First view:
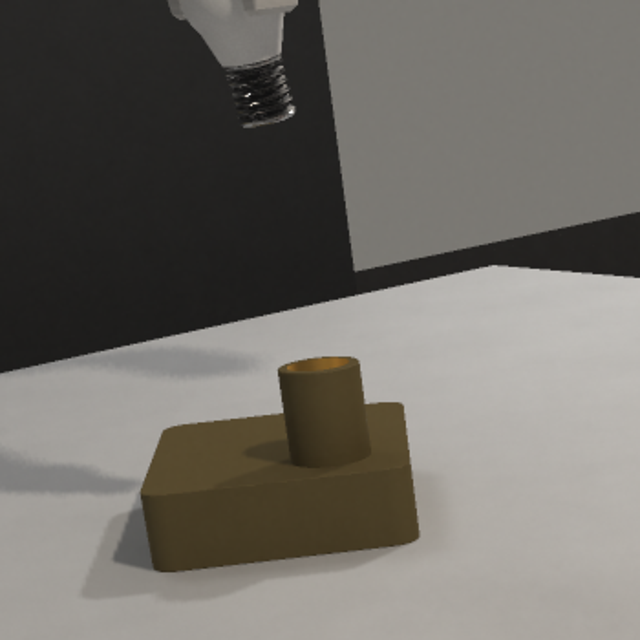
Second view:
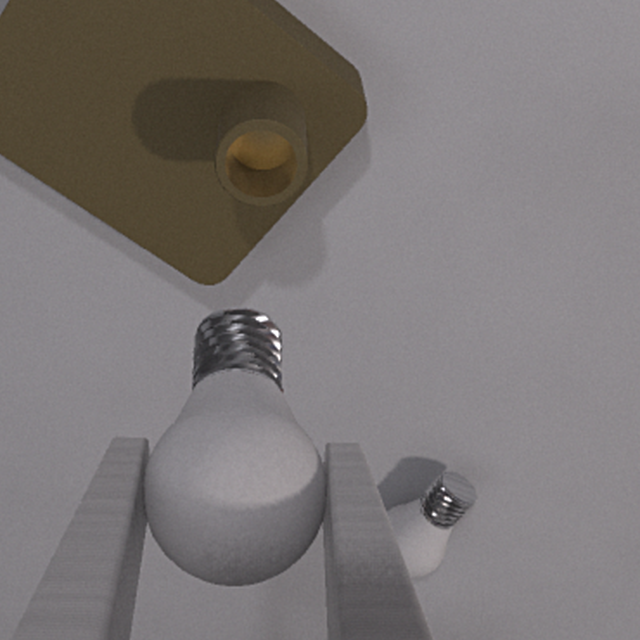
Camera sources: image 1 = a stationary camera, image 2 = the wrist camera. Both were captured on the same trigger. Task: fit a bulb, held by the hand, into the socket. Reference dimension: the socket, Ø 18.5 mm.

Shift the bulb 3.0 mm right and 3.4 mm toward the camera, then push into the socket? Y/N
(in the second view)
No. Swing the bulb's tail end 10° toward the camera, pivoting on its leading end. Then make that move, and push it straight in.
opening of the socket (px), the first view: (318, 364)
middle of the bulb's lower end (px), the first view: (267, 119)
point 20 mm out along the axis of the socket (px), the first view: (308, 296)
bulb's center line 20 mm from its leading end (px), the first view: (248, 47)
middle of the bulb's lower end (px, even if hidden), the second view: (238, 335)
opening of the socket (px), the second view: (261, 164)
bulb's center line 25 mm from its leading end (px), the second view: (236, 438)
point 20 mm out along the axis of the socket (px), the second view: (259, 200)
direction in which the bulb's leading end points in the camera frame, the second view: [-0.01, -0.73, 0.69]
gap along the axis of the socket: 70.6 mm
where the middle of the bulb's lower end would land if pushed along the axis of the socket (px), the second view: (248, 176)
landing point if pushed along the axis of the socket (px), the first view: (302, 365)
